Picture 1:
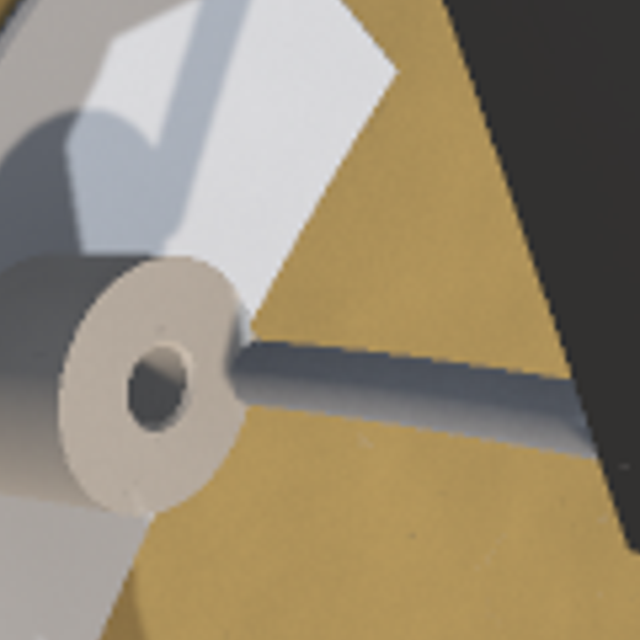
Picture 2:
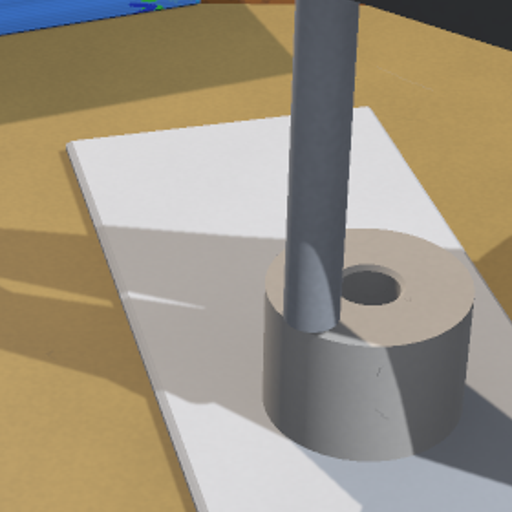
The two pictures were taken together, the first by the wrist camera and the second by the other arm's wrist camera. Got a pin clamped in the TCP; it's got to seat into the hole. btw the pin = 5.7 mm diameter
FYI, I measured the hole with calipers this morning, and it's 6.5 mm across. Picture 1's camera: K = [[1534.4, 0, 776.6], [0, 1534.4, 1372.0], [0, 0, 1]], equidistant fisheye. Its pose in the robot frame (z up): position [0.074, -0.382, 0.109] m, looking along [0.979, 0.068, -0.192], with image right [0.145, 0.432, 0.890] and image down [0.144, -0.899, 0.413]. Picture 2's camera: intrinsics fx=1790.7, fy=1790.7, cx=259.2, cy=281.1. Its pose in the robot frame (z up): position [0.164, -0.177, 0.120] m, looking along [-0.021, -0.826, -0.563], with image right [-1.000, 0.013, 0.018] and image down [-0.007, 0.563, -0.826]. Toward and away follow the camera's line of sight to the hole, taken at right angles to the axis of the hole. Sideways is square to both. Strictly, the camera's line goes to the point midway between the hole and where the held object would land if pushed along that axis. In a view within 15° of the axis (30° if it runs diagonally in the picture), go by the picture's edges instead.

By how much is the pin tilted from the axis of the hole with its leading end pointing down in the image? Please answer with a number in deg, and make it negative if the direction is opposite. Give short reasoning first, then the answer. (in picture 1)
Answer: Leading end at [255, 372]
30 mm back along its center line: [563, 415]
If it were straight, that would be at [561, 420]
The difference has a component of 5.1 px up in the image
At about 13.16 px/mm, that's 5.1 / 13.16 = 0.4 mm
Its tail end leans asin(0.4 / 30) = 1° that way, so its leading end points down in the image
Answer: 1
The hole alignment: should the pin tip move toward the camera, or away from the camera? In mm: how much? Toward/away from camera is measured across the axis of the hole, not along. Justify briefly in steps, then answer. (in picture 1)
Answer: Picture 1: leading end at [255, 372], hole at [161, 386]
Picture 2: leading end at [311, 315], hole at [369, 284]
Let g be the gap along the axis, d the offset away from picture 1's camera, and s the offset downward in picture 1
s ≈ -2.1 mm
In picture 1 it looks 7.4 mm out along the axis: 0.71 g + 0.7 d + 0.01 s = 7.4
In picture 2 it looks -3.4 mm out along the axis: 0.83 g - 0.38 d + 0.42 s = -3.4
Solving: g = 1.2 mm, d = 9.3 mm
Answer: toward, 9.3 mm
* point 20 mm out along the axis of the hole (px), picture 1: [358, 412]
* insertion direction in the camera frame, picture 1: [-0.89, -0.41, 0.19]
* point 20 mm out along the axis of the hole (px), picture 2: [380, 112]
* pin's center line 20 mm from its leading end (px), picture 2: [320, 140]
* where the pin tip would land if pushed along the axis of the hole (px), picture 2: [311, 325]
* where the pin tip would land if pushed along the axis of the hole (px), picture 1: [244, 371]
